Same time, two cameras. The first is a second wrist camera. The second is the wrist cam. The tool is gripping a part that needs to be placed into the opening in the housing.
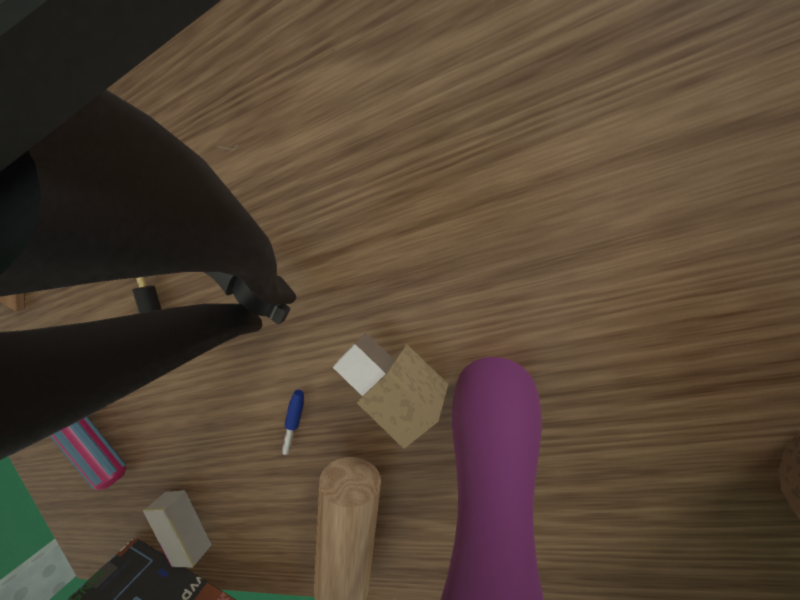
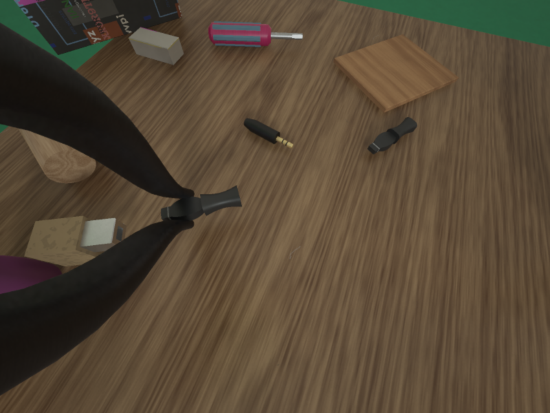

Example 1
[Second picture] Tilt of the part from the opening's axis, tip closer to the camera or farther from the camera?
closer
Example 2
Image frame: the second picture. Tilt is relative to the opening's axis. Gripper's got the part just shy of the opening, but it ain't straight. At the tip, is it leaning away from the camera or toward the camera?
Toward
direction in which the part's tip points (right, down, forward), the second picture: [-0.96, 0.25, -0.11]
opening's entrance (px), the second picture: (119, 233)
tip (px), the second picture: (162, 215)
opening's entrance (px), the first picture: (349, 349)
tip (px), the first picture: (284, 316)
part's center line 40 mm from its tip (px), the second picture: (234, 197)
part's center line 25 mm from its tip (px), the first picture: (232, 278)
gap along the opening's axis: 26 mm
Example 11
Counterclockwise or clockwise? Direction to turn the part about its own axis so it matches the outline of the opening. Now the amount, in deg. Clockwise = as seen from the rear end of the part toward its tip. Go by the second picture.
Unclear from this view: somewhere between 21 degrees clockwise and 12 degrees counterclockwise. A closer look or another angle would help.
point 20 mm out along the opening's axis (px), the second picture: (156, 229)
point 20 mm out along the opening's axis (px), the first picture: (312, 313)
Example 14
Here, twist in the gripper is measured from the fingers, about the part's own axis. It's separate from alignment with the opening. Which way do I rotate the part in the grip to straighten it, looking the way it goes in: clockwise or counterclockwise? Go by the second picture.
counterclockwise
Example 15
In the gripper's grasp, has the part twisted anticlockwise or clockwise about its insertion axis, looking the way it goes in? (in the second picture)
Clockwise
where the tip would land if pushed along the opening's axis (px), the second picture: (113, 221)
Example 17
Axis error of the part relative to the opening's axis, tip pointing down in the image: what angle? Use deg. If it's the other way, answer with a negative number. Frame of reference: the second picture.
8
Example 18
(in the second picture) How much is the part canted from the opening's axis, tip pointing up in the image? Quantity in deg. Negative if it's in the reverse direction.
-8
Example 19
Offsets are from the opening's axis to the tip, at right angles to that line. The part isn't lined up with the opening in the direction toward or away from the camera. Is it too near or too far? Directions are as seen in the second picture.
Too near
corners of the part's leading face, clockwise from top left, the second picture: (160, 209), (163, 212), (164, 221), (161, 218)
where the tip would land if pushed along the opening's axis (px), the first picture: (334, 364)
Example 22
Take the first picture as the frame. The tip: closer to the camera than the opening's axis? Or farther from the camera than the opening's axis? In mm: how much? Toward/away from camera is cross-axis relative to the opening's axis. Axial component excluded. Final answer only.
closer, 3 mm
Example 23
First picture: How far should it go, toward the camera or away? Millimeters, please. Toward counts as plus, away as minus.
-3 mm
